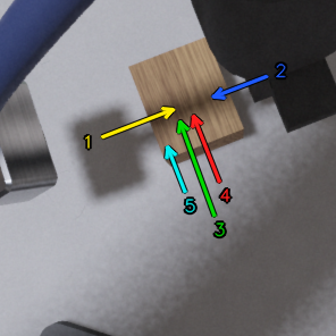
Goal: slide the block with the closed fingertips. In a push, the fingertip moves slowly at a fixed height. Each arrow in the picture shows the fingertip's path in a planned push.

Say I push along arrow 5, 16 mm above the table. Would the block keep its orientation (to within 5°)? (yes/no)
no

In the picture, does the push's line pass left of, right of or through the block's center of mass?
Left of it

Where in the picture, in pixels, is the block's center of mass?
[188, 103]

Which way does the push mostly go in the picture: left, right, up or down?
up

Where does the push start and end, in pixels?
From [184, 191] to [167, 147]
